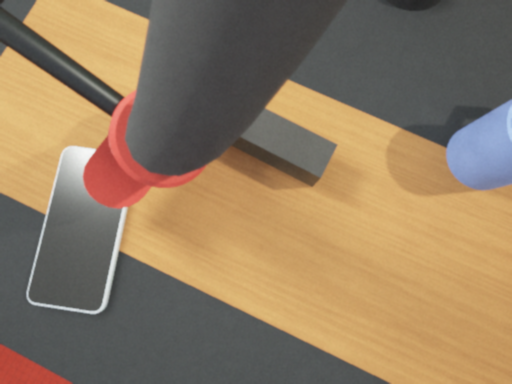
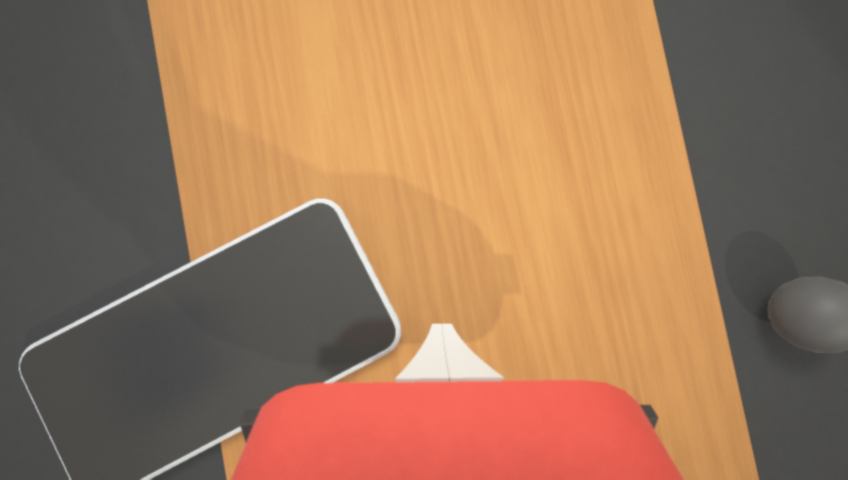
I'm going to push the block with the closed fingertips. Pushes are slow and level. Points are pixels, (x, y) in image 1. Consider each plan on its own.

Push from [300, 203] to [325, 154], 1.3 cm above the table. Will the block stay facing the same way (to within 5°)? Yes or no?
No

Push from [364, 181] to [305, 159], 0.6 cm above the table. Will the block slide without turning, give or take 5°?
Yes

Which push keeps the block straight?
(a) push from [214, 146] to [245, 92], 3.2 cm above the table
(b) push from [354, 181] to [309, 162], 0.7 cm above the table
(b)

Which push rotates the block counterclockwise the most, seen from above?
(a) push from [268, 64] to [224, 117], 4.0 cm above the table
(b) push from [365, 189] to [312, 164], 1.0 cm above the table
(a)
